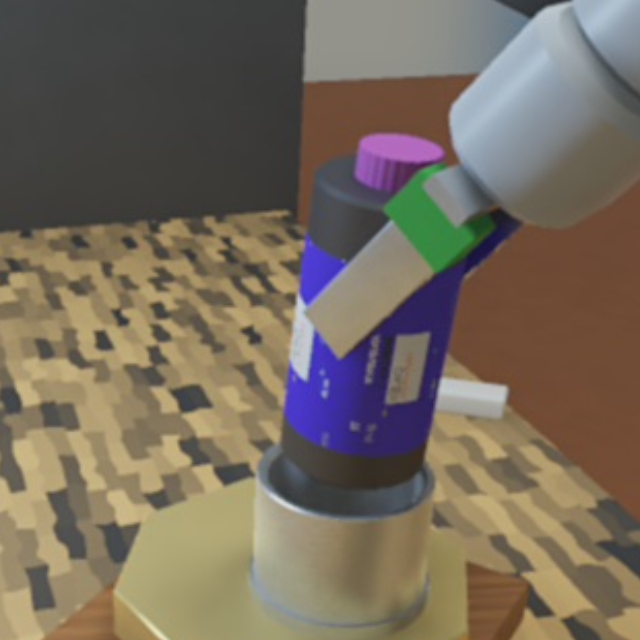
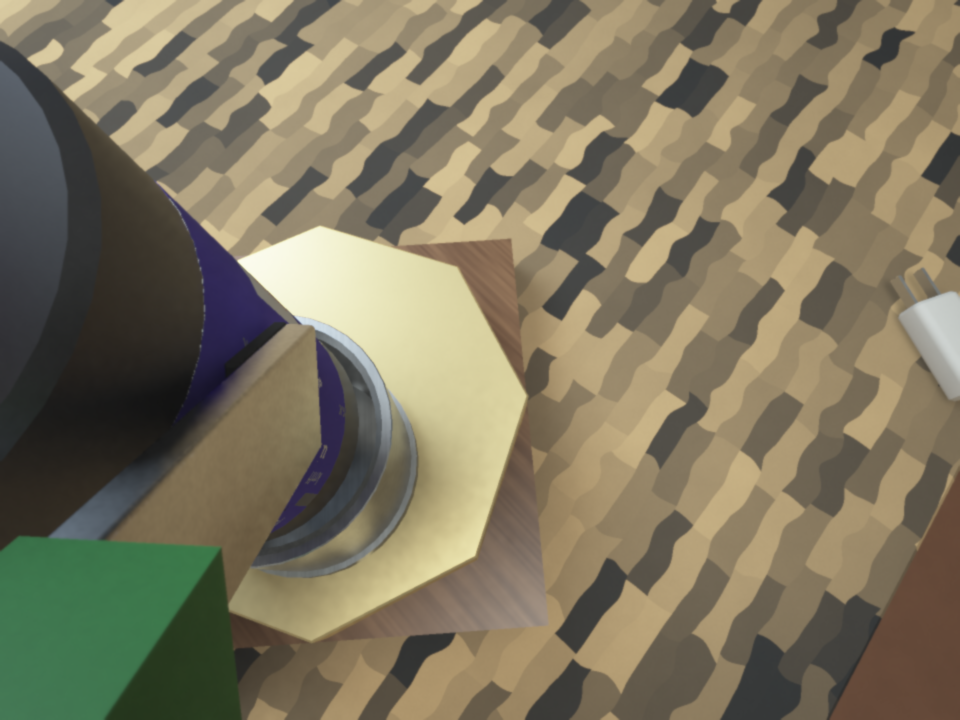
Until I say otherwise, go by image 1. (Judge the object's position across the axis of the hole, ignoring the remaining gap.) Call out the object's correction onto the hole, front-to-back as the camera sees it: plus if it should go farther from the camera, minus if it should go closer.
+0.6 mm
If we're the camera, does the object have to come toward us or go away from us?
away from us
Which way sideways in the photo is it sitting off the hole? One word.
right
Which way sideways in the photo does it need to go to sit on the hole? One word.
left
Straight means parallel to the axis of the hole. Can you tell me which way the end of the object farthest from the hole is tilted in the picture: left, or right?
Right
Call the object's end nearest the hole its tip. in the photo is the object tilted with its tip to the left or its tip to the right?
left
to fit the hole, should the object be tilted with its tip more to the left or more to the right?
right
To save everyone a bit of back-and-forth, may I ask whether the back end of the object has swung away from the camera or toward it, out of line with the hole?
Toward
